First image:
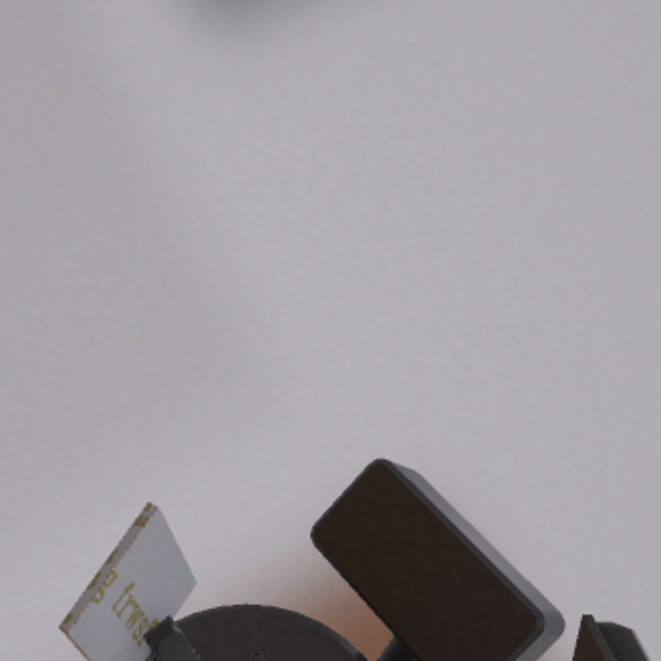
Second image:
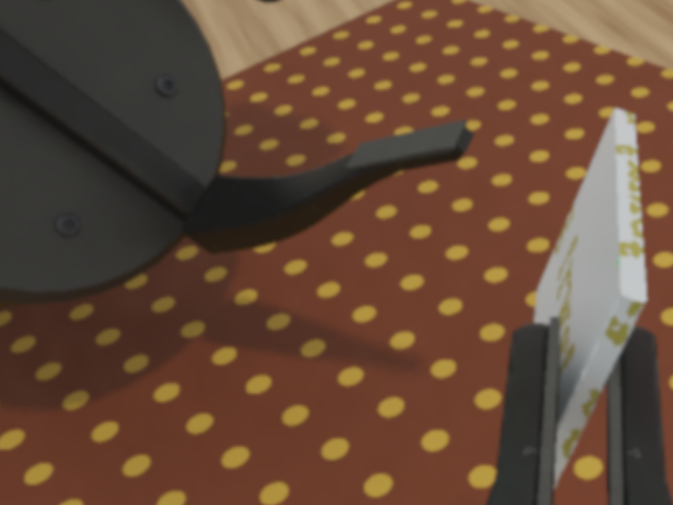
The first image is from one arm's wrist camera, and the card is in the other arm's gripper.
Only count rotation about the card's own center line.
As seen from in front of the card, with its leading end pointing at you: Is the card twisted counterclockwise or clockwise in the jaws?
Counterclockwise
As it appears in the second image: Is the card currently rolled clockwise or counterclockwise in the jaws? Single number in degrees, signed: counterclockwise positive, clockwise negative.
-19
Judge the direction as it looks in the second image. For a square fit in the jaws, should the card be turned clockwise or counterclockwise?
Counterclockwise
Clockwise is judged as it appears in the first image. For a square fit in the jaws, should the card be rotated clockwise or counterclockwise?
Clockwise
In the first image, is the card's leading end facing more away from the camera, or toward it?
Toward
